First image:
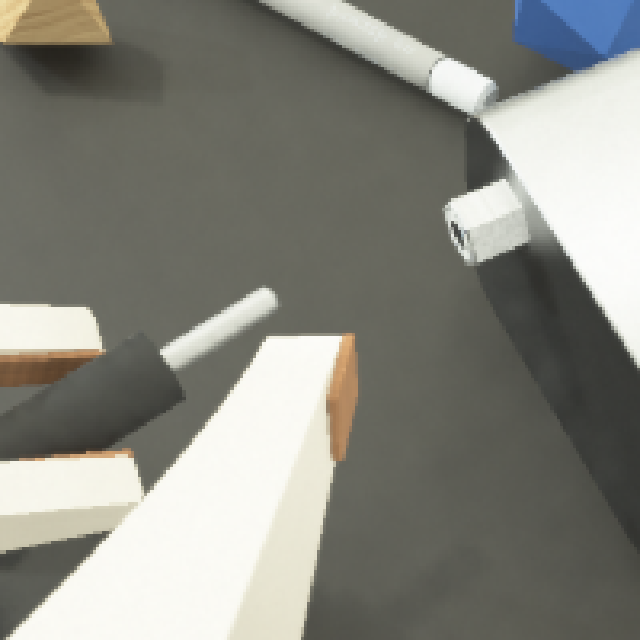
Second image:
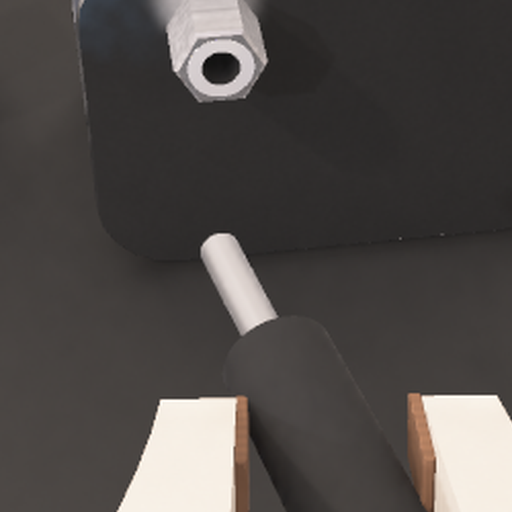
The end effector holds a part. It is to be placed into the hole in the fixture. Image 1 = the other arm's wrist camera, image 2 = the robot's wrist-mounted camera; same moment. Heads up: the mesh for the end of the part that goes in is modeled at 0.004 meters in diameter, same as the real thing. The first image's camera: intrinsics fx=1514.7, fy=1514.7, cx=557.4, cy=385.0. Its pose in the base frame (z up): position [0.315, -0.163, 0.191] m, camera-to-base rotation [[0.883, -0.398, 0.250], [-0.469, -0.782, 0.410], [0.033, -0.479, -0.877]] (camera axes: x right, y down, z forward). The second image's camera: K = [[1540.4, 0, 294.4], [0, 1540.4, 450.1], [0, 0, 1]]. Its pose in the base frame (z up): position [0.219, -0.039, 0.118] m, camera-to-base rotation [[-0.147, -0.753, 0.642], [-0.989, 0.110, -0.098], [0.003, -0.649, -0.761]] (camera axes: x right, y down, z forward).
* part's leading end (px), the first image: [273, 297]
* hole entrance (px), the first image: [458, 235]
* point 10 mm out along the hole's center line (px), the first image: [393, 262]
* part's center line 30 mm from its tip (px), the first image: [82, 414]
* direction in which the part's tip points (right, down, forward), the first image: [0.77, -0.53, 0.36]
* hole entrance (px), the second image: [221, 68]
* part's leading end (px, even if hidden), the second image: [217, 245]
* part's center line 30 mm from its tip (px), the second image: [322, 447]
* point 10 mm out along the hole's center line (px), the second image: [231, 123]
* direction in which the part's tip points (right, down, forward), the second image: [-0.35, -0.69, 0.63]
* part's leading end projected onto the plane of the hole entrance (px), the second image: [190, 88]
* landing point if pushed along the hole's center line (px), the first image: [447, 225]
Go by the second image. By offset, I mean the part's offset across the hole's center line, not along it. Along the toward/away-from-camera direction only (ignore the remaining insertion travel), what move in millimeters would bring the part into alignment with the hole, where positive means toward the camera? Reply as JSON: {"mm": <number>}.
{"mm": 1.9}
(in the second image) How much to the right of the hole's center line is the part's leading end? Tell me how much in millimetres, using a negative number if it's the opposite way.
-3.8
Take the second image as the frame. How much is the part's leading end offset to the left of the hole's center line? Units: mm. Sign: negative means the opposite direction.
+3.8
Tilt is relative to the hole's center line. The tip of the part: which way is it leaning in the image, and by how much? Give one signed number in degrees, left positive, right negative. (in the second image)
12°
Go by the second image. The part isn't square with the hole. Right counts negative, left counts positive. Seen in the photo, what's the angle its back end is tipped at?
-12°
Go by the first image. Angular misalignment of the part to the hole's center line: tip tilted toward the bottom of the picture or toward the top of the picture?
up
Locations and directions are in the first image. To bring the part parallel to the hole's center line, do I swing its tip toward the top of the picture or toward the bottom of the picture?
down
